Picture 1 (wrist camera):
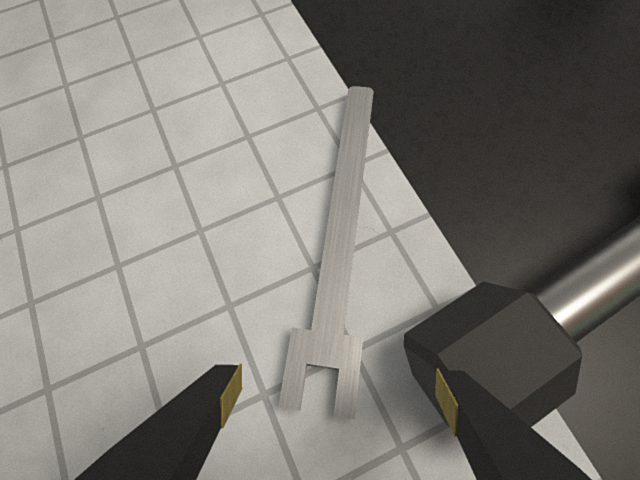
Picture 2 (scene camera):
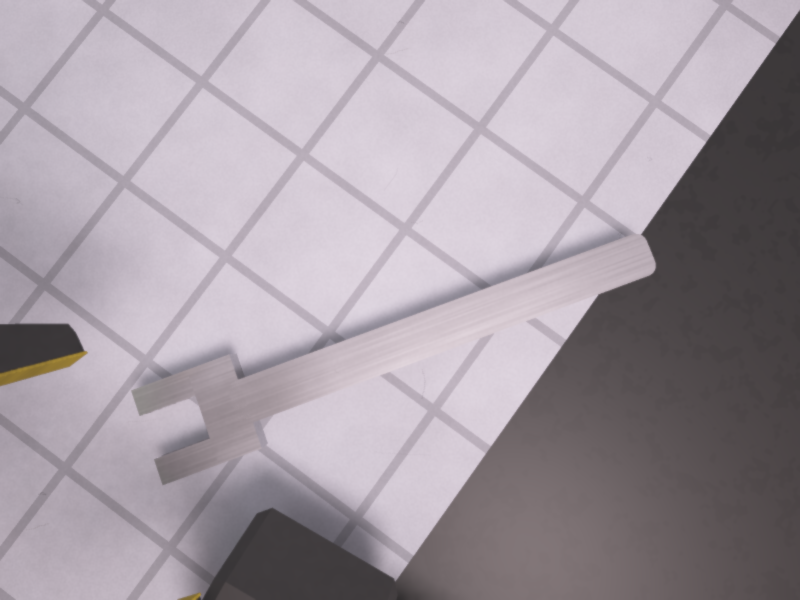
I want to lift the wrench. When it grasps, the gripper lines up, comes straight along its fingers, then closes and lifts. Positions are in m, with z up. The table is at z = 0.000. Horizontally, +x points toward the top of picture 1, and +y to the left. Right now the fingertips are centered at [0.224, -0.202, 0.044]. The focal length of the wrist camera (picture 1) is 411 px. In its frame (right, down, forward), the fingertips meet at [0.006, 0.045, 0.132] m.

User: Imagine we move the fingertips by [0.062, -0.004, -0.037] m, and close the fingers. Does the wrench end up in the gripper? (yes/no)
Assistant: yes
